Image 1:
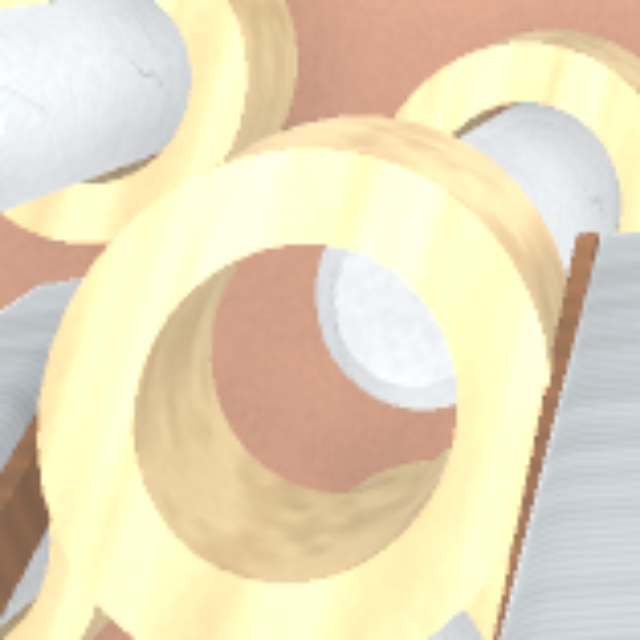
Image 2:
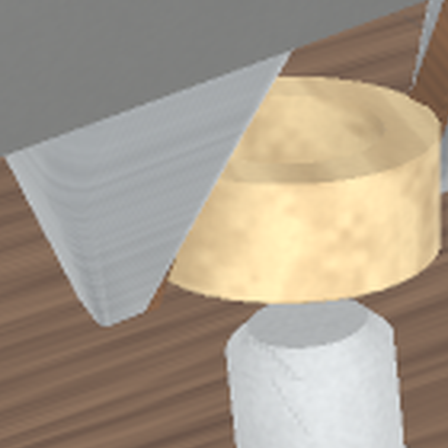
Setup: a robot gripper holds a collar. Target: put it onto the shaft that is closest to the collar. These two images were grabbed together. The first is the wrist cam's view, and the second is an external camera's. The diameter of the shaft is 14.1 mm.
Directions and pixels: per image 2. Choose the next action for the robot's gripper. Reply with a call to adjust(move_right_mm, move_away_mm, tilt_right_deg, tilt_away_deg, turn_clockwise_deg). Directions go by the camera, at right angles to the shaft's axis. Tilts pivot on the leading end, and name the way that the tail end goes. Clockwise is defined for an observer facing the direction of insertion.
adjust(0.8, 0.8, -5, -3, 0)
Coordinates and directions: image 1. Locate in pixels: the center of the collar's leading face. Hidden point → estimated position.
[353, 343]
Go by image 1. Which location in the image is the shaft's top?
[415, 299]
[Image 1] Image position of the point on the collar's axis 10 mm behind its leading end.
[299, 407]
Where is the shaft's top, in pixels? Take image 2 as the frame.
[307, 321]
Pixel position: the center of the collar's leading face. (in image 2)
[289, 246]
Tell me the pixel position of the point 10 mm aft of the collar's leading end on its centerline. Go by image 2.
[288, 134]
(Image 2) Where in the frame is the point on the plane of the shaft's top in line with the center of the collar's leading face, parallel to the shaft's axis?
[298, 326]
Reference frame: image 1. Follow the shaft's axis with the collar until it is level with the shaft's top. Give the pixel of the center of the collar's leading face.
[397, 305]
